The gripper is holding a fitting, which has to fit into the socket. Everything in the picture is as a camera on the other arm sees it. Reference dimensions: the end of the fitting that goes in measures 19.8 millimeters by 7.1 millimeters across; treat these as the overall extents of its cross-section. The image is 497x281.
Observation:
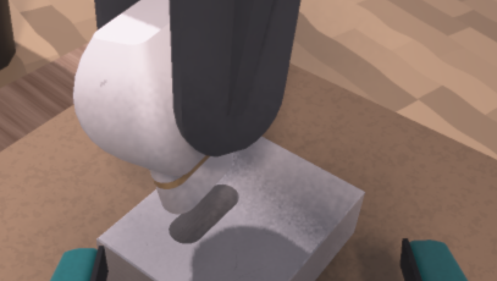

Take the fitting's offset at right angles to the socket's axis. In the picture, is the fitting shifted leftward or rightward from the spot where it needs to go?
It's shifted leftward.

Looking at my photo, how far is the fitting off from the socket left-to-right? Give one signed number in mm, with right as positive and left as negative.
-1.5 mm

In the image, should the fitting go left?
No

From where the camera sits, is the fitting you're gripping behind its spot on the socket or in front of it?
In front

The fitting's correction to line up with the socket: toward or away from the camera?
Away

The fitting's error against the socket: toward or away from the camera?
Toward

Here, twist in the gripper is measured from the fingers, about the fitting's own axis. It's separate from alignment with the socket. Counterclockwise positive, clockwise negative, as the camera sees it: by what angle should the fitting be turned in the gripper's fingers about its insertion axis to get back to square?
-21°

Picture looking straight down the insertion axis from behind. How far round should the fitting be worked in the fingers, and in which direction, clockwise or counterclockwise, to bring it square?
21° clockwise

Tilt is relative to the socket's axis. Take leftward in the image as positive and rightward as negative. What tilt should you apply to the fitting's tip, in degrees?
17°

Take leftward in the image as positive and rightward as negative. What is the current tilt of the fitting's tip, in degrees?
-17°

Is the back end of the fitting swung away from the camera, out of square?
Yes

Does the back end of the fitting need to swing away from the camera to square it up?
No
